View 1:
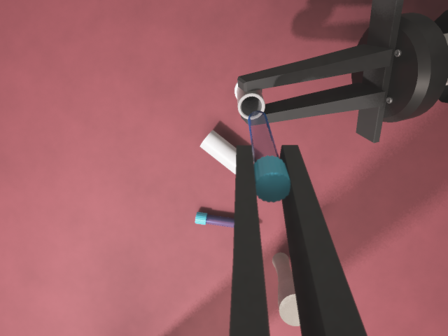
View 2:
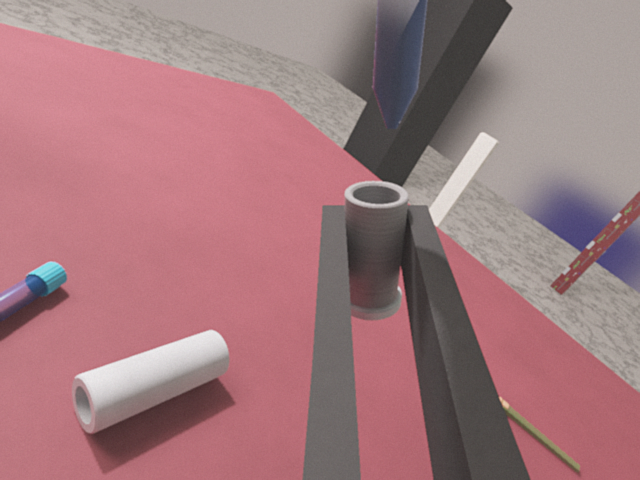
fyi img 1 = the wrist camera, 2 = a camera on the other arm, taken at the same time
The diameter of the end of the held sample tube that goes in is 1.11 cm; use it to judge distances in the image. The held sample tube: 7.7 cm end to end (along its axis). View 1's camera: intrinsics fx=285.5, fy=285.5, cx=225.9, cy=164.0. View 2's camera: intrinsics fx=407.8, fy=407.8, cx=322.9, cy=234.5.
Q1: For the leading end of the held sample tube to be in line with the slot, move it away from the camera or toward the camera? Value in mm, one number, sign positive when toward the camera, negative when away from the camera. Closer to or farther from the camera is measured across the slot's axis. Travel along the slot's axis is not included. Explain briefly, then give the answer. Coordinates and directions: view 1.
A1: View 1: tip at (256, 113), slot at (251, 106)
View 2: tip at (391, 127), slot at (376, 192)
Let g be the gap along the axis, d the offset away from view 1's camera, and s the offset to the right in view 1
s ≈ 2.0 mm
In view 1 it looks 4.4 mm out along the axis: 0.34 g + 0.94 d - 0.01 s = 4.4
In view 2 it looks 17.1 mm out along the axis: 0.91 g - 0.11 d - 0.39 s = 17.1
Solving: g = 19.4 mm, d = -2.3 mm
Final answer: -2.3

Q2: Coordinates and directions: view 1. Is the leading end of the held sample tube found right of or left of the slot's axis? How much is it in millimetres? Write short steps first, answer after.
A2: Tip at (256, 113), slot at (251, 106)
Gap along the axis ≈ 19.3 mm
Pushed straight in, it lands at (253, 103)
Its miss has a component of 3.0 px right
Scale that way ≈ 1.52 px/mm
Offset = 3.0 / 1.52 = 2.0 mm
Final answer: right, 2.0 mm
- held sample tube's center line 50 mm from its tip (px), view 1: (264, 153)
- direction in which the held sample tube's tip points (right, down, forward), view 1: [0.01, -0.51, 0.86]
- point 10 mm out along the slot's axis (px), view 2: (378, 159)
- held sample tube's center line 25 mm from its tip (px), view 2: (400, 19)
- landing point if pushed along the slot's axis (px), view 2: (385, 195)

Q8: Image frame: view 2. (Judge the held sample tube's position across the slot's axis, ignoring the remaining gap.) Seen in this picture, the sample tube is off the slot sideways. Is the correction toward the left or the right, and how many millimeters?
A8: Toward the left, 2.7 mm

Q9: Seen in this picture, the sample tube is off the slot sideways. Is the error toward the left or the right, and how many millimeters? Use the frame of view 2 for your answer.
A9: Toward the right, 2.7 mm
